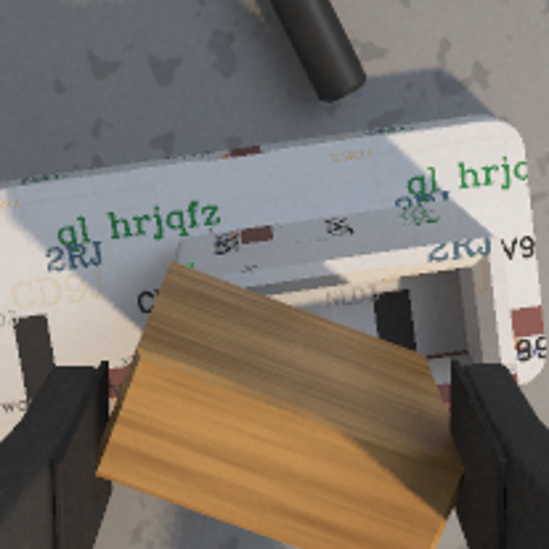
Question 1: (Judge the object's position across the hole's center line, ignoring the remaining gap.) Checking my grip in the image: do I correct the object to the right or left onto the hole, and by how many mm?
Right, 8.4 mm

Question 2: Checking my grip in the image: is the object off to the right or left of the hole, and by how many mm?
Left, 8.4 mm

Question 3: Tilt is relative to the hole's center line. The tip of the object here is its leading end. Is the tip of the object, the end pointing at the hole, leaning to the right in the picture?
Yes

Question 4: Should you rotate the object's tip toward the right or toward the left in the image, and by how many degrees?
Toward the left, 2.2°

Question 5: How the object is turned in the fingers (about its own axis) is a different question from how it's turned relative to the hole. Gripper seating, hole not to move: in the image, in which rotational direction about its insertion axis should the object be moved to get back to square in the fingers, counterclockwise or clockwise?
Counterclockwise

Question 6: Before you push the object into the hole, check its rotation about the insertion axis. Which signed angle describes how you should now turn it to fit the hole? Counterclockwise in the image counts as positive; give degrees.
+29.0°

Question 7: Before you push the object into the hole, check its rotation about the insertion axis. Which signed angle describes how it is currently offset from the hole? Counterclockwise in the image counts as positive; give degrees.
-29.0°
